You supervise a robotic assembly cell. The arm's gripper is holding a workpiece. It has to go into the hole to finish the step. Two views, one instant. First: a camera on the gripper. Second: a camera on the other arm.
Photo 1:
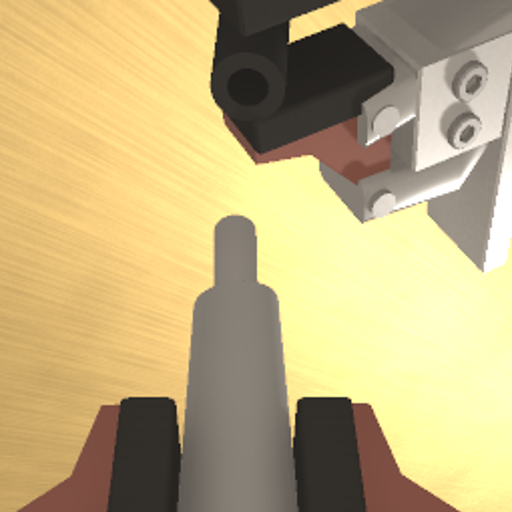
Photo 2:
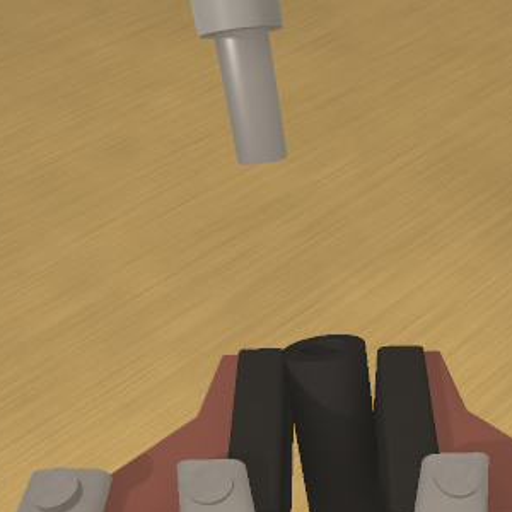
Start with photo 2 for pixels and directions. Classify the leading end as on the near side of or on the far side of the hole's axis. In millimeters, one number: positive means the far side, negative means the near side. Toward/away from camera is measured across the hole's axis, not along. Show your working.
Photo 2: leading end at (262, 160), hole at (323, 347)
Photo 1: leading end at (235, 230), hole at (247, 88)
Let g be the gap along the axis, d the offset away from photo 2's camera, and s the offset to the right in photo 2
s ≈ -3.6 mm
In photo 2 it looks 20.9 mm out along the axis: 0.95 g + 0.3 d + 0.01 s = 20.9
In photo 1 it looks 0.3 mm across the axis (right is positive): -0.95 d - 0.31 s = 0.3
Solving: g = 21.8 mm, d = 0.9 mm
So: 0.9
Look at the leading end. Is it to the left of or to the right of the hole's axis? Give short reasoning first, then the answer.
Leading end at (262, 160), hole at (323, 347)
Gap along the axis ≈ 21.6 mm
Pushed straight in, it lands at (294, 349)
Its miss has a component of 29.1 px left
Scale that way ≈ 8.21 px/mm
Offset = 29.1 / 8.21 = 3.5 mm
So: left
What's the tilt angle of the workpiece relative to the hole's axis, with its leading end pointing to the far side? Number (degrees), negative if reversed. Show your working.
If it were straight, the workpiece would be seen about 89° from end-on
It's seen about 84° from end-on
Its tail end leans 89 - 84 = 5° to the near side, so its leading end points to the far side
So: 5
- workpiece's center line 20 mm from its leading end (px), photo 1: (236, 360)
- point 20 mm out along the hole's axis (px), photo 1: (236, 198)
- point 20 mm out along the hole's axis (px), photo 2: (297, 172)
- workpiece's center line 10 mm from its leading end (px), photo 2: (244, 55)
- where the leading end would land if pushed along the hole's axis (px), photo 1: (247, 112)
